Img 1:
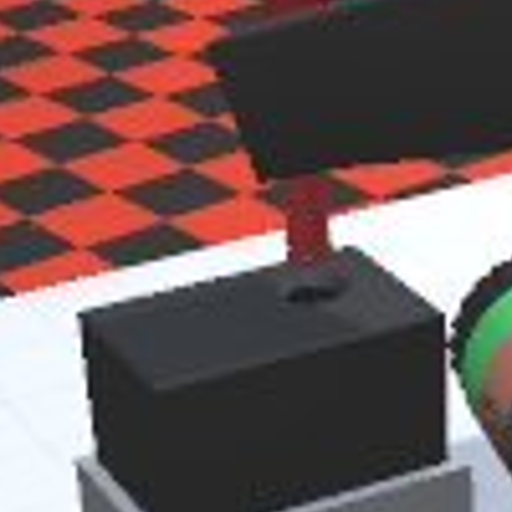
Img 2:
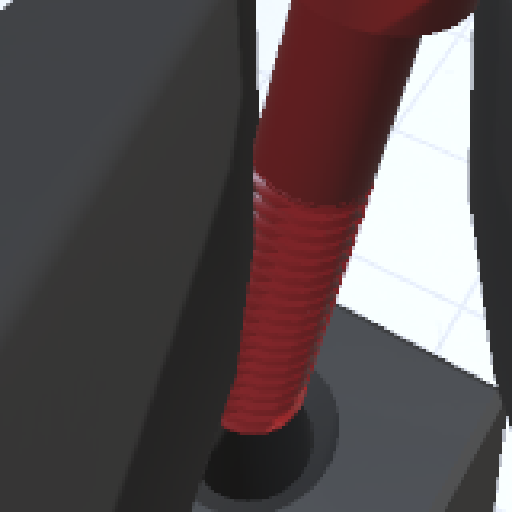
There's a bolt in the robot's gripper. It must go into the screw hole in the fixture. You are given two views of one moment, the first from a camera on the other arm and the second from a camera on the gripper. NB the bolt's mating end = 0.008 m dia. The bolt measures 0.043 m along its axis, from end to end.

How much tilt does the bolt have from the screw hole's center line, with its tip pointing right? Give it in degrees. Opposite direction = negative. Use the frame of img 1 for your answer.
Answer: -1.4

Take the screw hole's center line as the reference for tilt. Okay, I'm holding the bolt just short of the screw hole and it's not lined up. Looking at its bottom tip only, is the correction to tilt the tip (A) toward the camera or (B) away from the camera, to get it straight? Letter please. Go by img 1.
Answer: B

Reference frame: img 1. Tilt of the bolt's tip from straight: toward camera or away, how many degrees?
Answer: Toward, 15.3°
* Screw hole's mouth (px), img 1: (312, 286)
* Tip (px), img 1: (309, 259)
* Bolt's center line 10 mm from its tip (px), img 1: (306, 198)
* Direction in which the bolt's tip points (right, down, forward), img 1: [0.00, 0.95, 0.31]
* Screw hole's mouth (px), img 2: (250, 427)
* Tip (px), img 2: (247, 387)
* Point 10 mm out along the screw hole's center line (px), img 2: (242, 350)
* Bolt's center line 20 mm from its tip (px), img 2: (308, 182)
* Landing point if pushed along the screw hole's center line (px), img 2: (251, 423)
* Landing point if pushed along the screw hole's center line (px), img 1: (310, 286)
